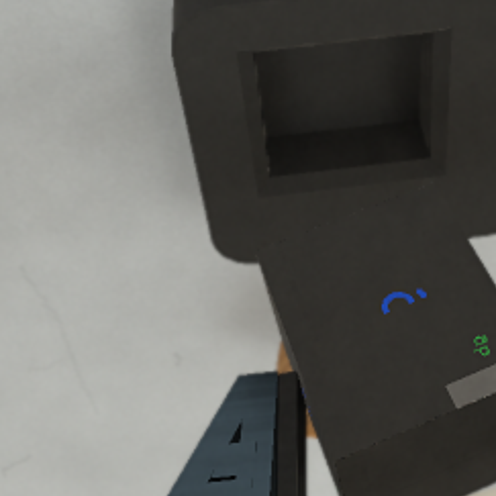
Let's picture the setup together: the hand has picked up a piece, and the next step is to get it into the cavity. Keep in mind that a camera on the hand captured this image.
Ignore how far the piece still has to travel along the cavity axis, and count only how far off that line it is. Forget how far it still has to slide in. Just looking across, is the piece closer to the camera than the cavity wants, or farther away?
farther away

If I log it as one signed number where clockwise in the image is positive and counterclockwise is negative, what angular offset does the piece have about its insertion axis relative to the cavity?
-4°

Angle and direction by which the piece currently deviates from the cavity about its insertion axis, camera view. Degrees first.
4° counterclockwise

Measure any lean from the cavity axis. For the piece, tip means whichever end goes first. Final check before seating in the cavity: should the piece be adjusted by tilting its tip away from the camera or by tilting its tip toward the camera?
It should be adjusted by tilting its tip 3° away from the camera.

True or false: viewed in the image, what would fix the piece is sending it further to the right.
True

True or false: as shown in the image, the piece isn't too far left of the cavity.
False

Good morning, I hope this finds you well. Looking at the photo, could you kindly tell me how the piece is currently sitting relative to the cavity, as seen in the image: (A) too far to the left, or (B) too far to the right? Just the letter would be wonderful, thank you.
A

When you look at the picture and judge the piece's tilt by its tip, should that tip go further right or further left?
The tip should go further right.

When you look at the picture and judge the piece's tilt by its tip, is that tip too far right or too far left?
The tip is too far left.
